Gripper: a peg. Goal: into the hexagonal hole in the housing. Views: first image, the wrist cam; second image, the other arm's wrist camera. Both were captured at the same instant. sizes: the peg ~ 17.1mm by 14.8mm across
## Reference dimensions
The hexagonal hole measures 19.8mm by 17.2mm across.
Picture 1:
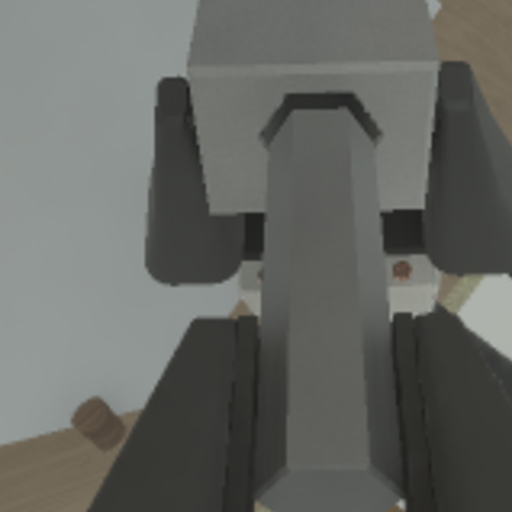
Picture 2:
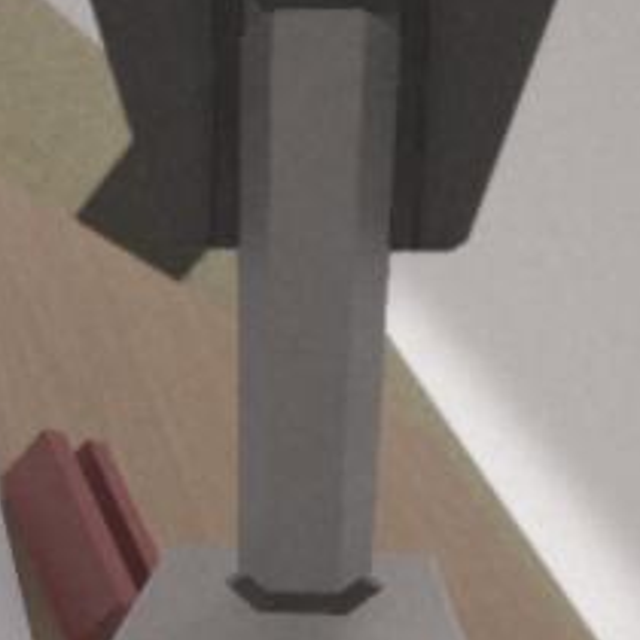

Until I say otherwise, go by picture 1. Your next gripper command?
It's lined up and straight, so push it straight in.
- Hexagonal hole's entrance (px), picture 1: [320, 136]
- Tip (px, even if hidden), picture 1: [321, 142]
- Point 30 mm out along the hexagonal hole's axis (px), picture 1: [324, 279]
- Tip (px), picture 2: [304, 572]
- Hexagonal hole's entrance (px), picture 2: [303, 583]
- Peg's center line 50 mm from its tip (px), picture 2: [316, 132]
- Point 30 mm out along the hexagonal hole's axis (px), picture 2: [310, 342]
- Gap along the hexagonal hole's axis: 1.5 mm
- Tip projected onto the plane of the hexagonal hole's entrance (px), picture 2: [303, 583]
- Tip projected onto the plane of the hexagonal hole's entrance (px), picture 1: [320, 136]
